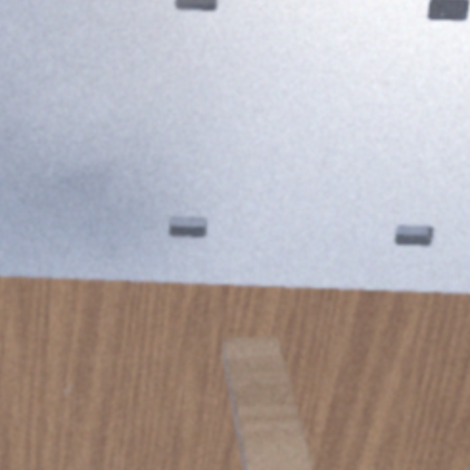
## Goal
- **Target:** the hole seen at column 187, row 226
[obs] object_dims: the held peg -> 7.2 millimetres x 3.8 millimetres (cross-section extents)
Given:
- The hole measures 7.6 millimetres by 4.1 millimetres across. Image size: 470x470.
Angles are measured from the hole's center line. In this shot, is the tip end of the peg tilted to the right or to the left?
It's tilted to the left.
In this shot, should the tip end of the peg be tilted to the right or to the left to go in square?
It should be tilted to the right.
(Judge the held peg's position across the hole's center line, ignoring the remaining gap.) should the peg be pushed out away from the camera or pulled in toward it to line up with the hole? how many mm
pushed out away from the camera, 16.7 mm
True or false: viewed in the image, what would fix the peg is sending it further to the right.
False
